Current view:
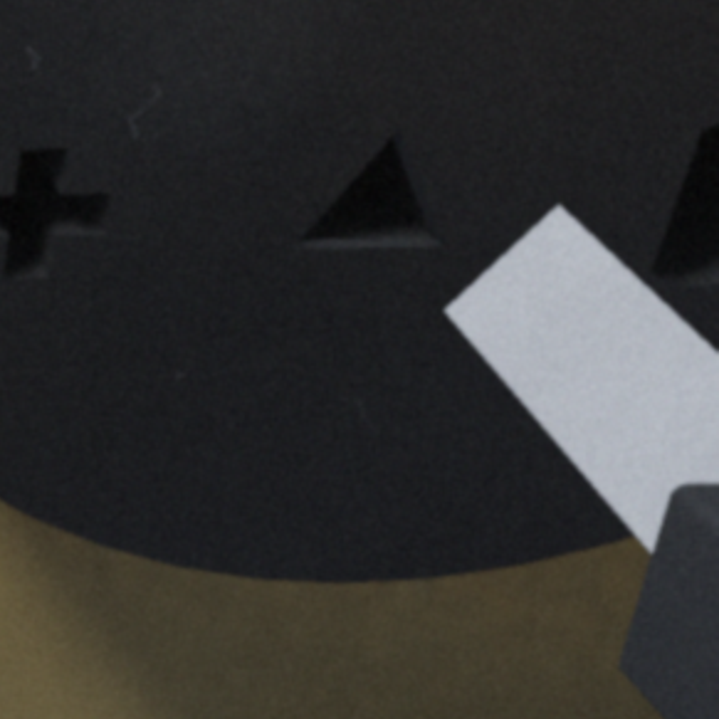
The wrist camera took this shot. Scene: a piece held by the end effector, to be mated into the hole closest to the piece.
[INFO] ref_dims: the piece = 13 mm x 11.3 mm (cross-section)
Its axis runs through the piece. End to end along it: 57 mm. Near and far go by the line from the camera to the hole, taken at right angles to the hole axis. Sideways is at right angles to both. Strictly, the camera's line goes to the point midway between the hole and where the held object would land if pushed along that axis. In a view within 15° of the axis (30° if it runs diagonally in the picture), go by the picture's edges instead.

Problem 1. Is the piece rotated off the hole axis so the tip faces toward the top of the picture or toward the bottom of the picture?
up
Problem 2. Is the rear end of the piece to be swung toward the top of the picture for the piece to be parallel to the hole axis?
yes
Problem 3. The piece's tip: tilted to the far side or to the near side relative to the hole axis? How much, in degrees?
near side, 3.7 degrees
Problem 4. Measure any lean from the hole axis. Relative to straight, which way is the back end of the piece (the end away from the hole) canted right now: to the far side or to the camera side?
Far side
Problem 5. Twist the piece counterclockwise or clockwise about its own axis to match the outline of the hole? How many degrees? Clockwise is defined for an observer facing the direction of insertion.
0.0 degrees
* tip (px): (529,274)
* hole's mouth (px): (378,208)
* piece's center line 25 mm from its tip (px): (698,449)
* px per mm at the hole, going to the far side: 7.9
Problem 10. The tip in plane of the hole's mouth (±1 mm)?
no
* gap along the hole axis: 26.2 mm
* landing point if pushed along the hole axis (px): (392,160)
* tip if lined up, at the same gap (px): (509,328)
